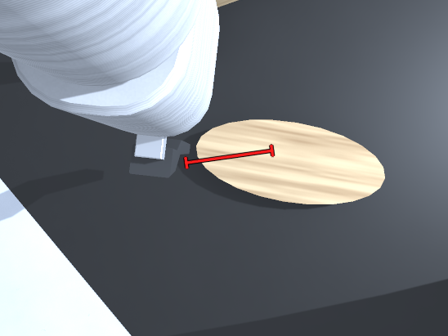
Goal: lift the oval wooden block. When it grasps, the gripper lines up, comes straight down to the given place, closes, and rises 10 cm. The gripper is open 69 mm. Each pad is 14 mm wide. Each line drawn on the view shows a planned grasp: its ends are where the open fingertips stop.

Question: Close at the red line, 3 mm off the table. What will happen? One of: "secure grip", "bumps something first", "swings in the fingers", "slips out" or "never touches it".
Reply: bumps something first
